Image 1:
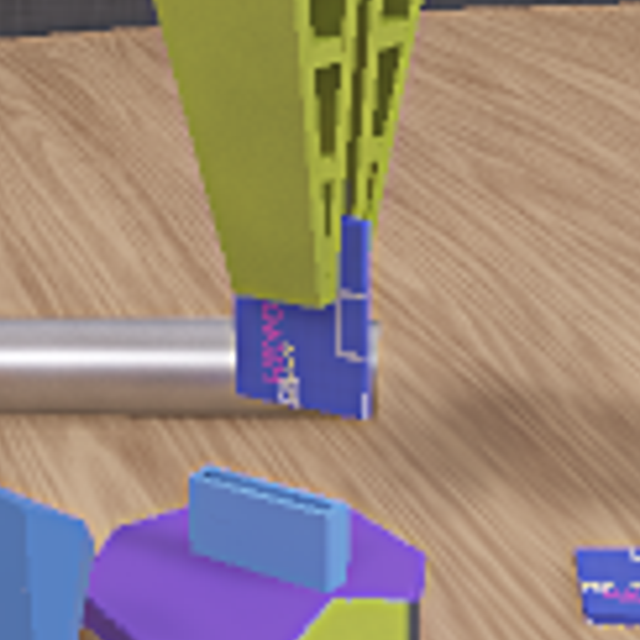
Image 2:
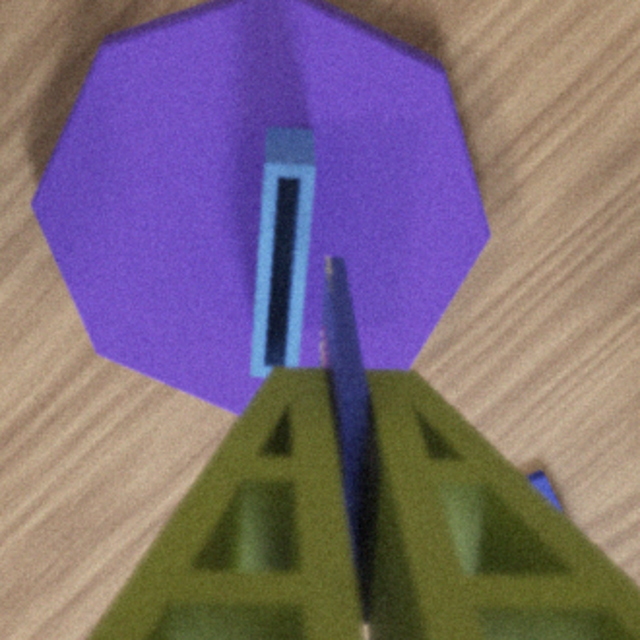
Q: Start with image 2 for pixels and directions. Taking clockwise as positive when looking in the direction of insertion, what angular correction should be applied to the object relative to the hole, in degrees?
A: 2°

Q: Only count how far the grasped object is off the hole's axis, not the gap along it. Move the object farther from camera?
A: No

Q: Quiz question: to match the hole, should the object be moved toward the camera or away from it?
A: Toward it

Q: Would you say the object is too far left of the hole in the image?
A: No

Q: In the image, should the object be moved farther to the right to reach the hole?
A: No

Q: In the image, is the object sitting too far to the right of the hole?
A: Yes

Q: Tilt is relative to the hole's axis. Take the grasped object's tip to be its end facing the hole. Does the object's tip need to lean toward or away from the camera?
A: It needs to lean toward the camera.

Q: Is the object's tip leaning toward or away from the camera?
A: It's leaning away from the camera.

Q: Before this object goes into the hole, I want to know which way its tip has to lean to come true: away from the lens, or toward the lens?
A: Toward the lens
